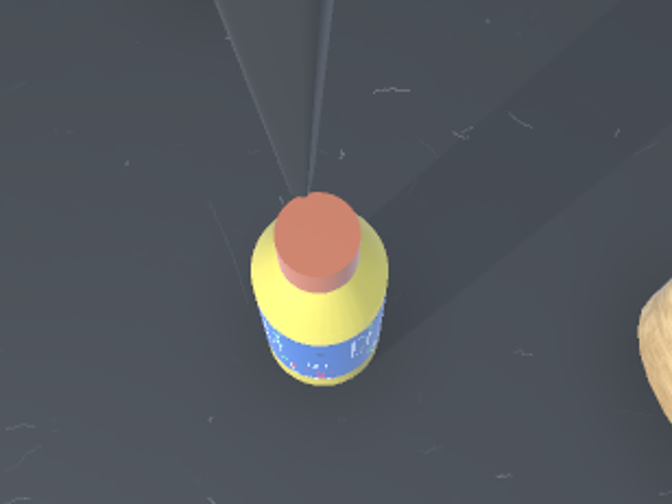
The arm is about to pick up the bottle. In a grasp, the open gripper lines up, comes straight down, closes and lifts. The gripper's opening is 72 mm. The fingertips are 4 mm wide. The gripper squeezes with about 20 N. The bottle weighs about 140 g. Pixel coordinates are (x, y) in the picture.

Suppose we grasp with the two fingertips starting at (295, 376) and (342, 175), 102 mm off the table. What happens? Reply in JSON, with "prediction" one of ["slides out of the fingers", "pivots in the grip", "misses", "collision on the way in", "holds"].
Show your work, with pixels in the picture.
Way in: clear.
The fingers overlap it by 21 mm from their tips.
Width at the pads: 30 mm
Once gripped, the pads press on it about 15° from head-on.
Weight: about 140 g
Center of mass: (321, 296), 2 mm horizontally from the middle of where it's gripped
The pads can hold that.
Answer: {"prediction": "holds"}
